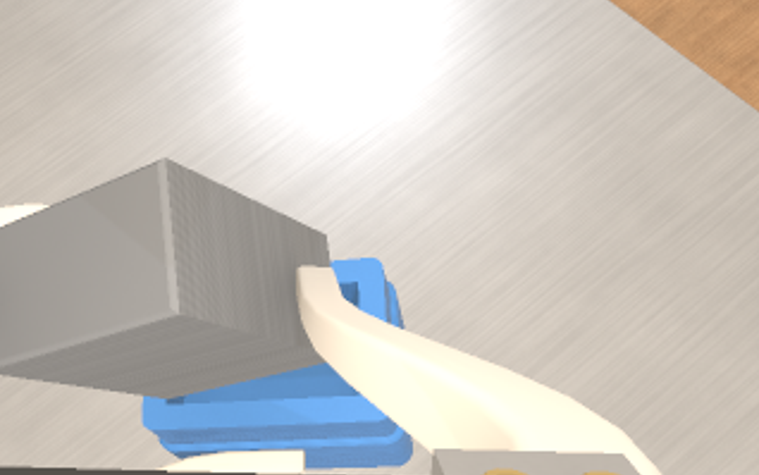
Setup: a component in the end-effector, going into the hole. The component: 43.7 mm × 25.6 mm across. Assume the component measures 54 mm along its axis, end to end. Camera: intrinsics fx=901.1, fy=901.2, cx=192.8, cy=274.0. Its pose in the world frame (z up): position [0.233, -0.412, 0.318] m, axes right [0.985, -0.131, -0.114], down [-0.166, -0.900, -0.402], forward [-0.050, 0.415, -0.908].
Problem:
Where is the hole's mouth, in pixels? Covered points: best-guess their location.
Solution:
(261, 343)
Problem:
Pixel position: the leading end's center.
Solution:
(246, 321)
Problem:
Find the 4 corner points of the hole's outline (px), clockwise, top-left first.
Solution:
(170, 297), (358, 281), (363, 395), (165, 404)
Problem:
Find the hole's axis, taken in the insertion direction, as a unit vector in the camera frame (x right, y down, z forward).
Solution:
[0.29, 0.38, 0.88]
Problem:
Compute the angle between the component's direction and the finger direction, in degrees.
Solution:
45°
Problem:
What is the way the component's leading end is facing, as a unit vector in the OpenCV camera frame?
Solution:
[0.60, 0.20, 0.78]
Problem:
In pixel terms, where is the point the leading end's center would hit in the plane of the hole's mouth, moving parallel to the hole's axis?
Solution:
(261, 343)
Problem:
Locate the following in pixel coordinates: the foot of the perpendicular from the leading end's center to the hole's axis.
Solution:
(246, 321)
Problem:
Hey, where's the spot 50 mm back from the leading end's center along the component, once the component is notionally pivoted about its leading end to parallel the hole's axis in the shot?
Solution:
(174, 217)
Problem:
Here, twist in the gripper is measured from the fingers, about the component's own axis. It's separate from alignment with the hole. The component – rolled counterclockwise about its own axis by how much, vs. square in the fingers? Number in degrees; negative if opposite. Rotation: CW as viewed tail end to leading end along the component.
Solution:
8
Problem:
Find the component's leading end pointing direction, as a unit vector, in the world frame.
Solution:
[0.52, 0.07, -0.85]
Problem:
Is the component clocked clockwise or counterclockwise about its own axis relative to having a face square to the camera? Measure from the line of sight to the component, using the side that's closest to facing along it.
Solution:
Counterclockwise
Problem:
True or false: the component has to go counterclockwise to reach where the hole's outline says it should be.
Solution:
False.
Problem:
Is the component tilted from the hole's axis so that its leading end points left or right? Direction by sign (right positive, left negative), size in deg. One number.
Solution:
20
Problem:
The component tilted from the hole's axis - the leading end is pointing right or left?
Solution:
Right
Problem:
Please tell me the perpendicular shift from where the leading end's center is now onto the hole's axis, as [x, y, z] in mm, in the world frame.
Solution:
[0.0, -0.1, 0.0]
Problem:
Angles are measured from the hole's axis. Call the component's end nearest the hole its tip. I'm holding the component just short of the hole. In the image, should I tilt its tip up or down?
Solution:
Down
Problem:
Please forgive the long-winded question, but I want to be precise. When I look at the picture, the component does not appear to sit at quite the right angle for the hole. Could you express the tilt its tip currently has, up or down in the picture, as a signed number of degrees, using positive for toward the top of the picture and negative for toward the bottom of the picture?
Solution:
+7°
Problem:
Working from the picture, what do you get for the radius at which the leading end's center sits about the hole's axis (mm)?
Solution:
0.1 mm
